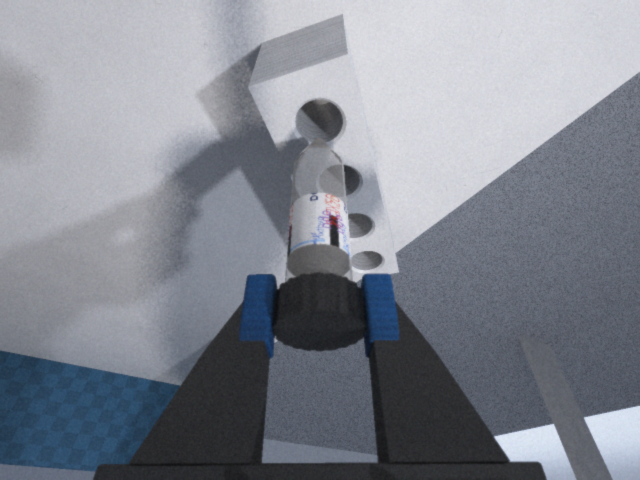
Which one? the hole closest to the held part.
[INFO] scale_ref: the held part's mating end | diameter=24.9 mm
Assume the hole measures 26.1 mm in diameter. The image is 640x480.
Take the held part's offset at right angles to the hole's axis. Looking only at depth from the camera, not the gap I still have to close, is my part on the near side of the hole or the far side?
It's on the far side.
